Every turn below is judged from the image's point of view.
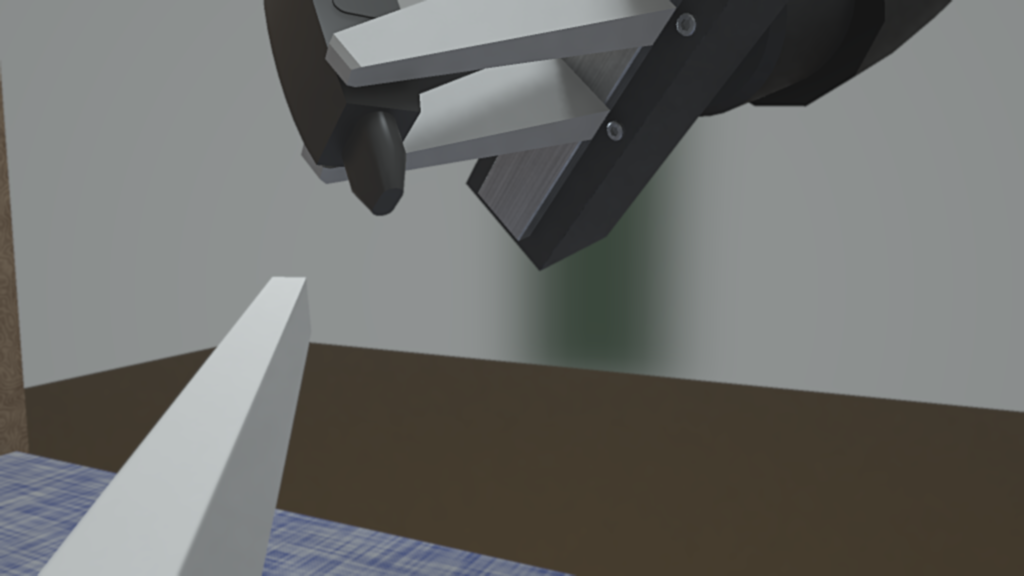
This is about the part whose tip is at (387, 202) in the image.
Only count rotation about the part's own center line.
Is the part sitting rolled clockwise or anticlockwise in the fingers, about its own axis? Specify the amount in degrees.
6° clockwise
